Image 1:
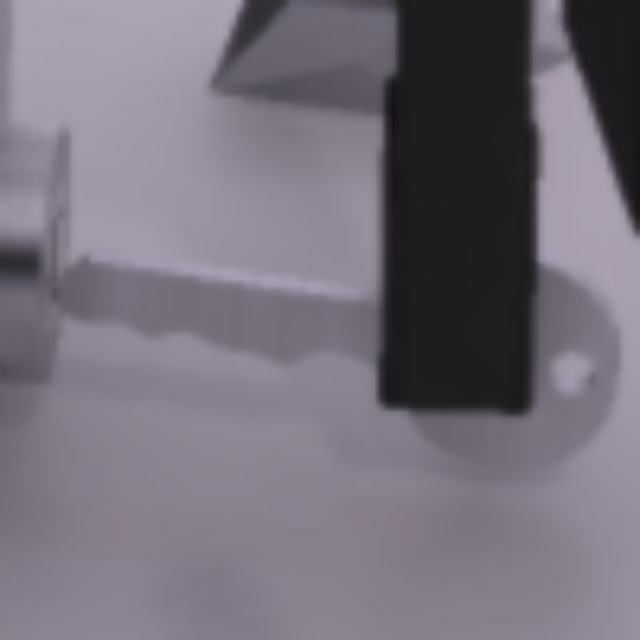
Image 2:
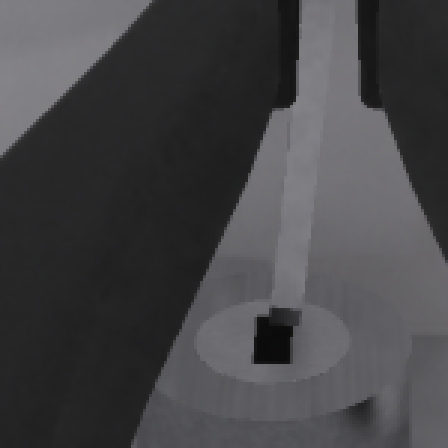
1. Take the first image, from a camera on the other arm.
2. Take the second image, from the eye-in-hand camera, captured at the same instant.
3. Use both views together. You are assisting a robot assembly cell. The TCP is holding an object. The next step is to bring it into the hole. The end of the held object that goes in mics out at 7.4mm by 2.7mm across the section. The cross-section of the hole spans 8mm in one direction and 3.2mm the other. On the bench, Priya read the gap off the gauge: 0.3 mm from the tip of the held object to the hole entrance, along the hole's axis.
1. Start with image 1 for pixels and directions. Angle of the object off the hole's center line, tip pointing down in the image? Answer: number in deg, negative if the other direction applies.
-4
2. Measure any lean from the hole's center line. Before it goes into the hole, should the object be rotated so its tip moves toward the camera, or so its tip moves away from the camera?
It should be rotated so its tip moves toward the camera.
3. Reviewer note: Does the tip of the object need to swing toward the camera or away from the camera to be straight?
The tip needs to swing 5° toward the camera.
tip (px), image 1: (56, 288)
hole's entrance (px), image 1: (55, 254)
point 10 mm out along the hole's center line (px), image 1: (163, 262)
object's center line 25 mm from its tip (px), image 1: (324, 328)
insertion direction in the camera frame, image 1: [-1.00, -0.06, 0.07]
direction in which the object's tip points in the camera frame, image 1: [-0.98, -0.12, 0.16]
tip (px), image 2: (283, 318)
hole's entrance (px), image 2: (273, 339)
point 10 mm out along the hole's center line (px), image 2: (272, 234)
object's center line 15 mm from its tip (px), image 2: (301, 159)
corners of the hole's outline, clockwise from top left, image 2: (256, 315), (292, 315), (290, 365), (252, 365)
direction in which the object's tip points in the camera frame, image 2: [-0.10, 0.97, 0.22]
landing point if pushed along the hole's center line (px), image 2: (284, 321)
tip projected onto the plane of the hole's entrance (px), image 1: (53, 287)
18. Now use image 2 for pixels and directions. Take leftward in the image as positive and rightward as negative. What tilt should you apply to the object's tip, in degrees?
-6°
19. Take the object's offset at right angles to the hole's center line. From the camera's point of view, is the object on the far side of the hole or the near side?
The far side
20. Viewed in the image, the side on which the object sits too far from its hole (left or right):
Right
